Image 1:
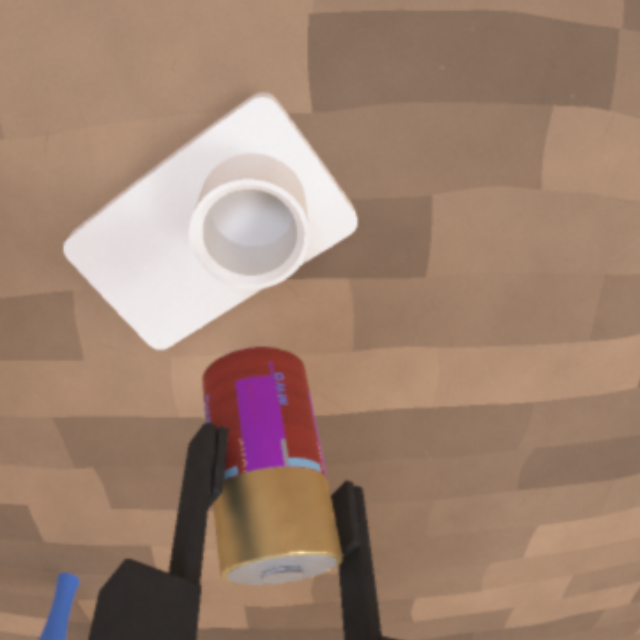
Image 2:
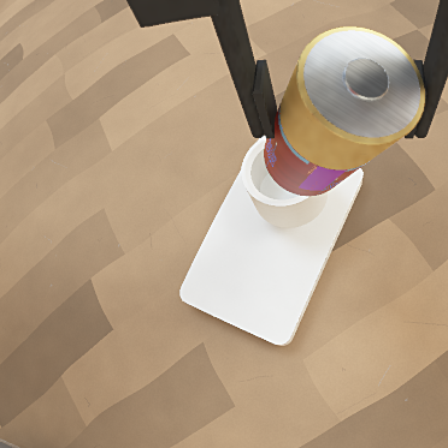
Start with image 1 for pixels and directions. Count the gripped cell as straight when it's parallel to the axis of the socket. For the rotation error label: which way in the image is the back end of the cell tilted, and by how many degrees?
Right, 10°
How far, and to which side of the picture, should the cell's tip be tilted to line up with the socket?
10° to the right
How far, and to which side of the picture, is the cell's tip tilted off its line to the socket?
10° to the left
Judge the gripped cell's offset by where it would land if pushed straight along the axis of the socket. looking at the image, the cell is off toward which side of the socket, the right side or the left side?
the right side
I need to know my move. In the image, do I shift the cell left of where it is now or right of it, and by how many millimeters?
Left of it, 4 mm
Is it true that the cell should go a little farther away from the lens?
No
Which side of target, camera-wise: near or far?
Far.
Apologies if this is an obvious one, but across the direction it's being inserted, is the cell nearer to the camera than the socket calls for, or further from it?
further
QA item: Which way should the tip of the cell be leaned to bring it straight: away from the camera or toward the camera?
The tip should be leaned 19° away from the camera.
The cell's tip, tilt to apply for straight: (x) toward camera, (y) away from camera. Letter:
y
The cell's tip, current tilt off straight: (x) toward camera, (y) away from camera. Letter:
x
